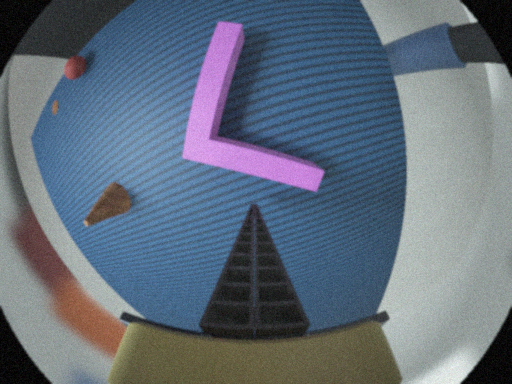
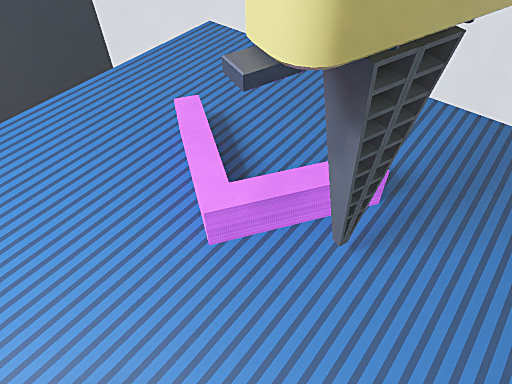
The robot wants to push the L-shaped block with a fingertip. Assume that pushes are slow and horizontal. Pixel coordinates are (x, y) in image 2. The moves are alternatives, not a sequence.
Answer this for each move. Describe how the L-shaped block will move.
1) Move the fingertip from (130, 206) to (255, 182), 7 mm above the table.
It slides along with almost no turn.
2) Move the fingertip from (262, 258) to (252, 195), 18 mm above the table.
It slides along with almost no turn.
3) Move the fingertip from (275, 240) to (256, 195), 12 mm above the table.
It slides along with almost no turn.
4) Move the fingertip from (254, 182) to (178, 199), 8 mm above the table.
It slides along with almost no turn.
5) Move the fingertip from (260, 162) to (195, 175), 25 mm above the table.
It slides along with almost no turn.
